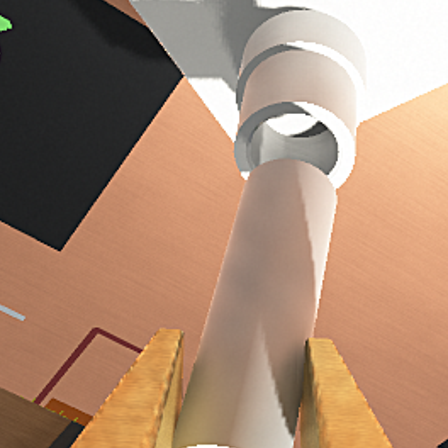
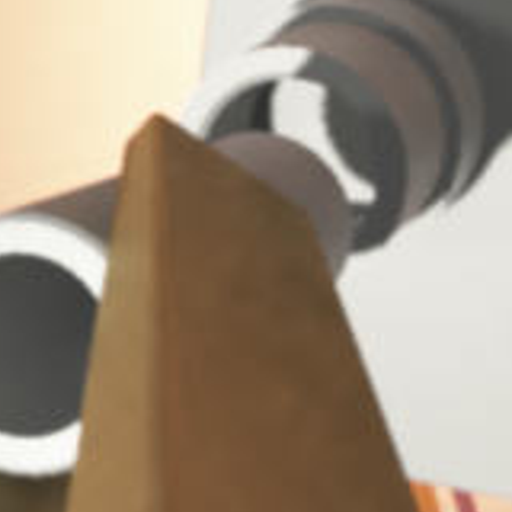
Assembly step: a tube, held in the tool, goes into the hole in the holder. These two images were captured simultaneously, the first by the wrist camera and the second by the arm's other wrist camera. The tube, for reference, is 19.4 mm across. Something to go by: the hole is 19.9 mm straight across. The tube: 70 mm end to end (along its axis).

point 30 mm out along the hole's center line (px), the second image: (209, 226)

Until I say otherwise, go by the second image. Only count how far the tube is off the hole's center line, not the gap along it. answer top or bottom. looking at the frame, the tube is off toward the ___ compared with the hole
bottom
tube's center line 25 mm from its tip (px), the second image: (192, 260)
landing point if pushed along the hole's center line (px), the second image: (304, 190)

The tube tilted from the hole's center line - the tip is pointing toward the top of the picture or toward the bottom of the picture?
down

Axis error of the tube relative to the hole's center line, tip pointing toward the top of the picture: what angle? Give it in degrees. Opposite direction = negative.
-5
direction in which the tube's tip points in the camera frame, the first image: [0.19, -0.72, 0.66]
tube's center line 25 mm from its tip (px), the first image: (270, 281)
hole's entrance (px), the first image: (293, 153)
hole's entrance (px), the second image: (286, 169)
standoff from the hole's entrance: 19.0 mm
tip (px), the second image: (259, 226)
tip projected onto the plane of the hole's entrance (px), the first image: (296, 142)
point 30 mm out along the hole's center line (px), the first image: (283, 241)

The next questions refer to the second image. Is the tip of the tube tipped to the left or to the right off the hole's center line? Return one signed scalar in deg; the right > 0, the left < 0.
-1
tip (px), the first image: (289, 196)

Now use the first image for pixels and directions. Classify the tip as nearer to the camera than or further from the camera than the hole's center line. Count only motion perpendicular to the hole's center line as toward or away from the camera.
nearer

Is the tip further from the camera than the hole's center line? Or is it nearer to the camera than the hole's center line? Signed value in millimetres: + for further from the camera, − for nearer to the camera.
-3.0
